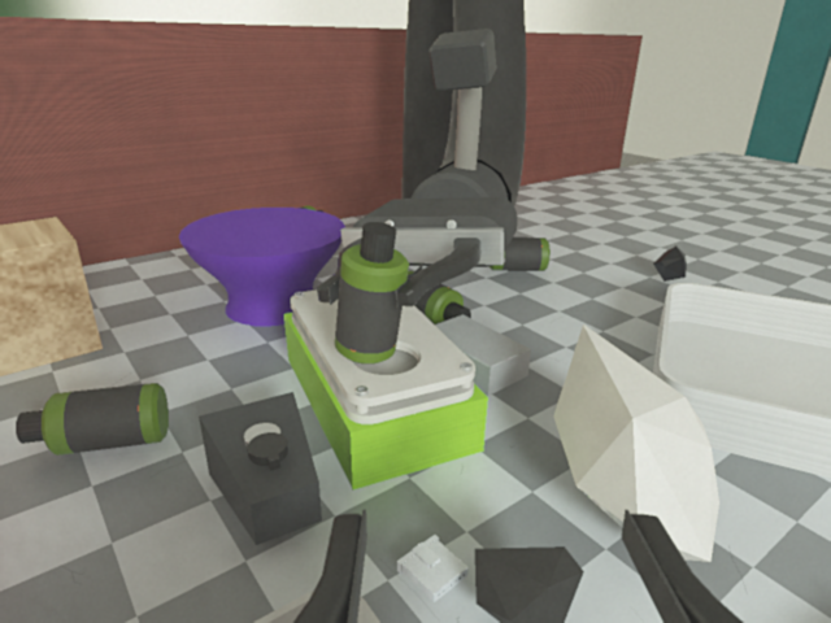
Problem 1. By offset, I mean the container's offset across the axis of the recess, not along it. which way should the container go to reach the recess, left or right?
right
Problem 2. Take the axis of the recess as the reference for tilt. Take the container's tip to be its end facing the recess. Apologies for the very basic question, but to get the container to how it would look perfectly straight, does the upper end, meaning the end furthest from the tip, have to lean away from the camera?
Yes
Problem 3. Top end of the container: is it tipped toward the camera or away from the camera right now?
toward
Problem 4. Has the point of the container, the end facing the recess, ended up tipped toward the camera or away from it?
Away from it
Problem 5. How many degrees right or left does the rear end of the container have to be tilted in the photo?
6.9° left.
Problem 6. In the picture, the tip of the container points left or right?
left
